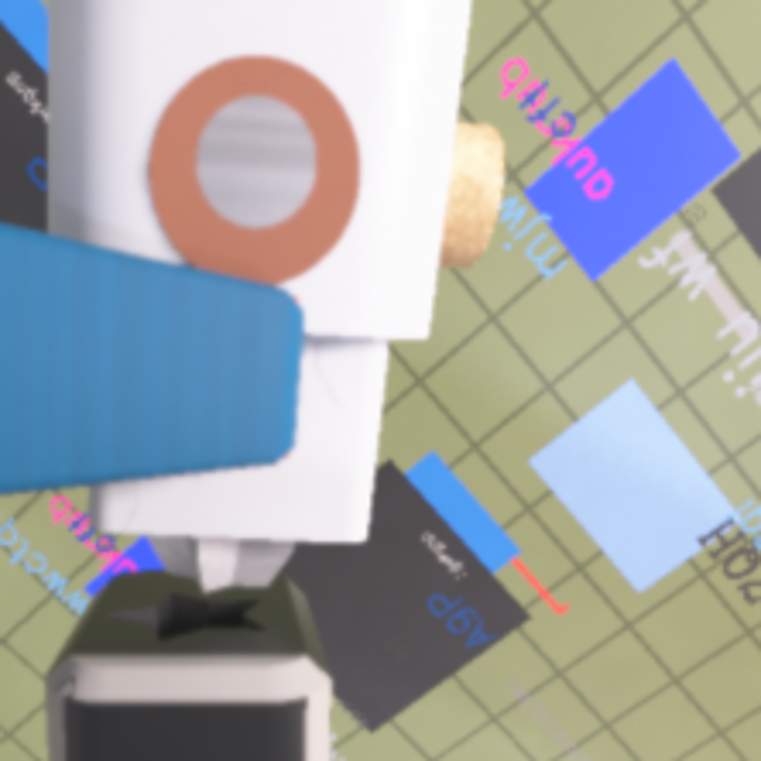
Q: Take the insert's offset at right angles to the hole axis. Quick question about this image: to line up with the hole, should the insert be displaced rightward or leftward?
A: It should be displaced leftward.
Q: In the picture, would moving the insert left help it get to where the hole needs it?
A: Yes
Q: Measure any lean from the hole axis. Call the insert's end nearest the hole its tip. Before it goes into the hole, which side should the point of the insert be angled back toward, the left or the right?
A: It should be angled back toward the right.
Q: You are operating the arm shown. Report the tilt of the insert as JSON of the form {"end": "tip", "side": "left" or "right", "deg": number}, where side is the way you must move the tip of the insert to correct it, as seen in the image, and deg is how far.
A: {"end": "tip", "side": "right", "deg": 3.3}
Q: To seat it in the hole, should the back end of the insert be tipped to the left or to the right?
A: left
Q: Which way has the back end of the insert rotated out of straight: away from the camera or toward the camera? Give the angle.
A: Toward the camera, 5.8°
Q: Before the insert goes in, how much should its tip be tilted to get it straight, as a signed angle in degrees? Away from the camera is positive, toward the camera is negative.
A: -5.8°
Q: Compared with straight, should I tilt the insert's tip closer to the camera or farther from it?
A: Closer to the camera.
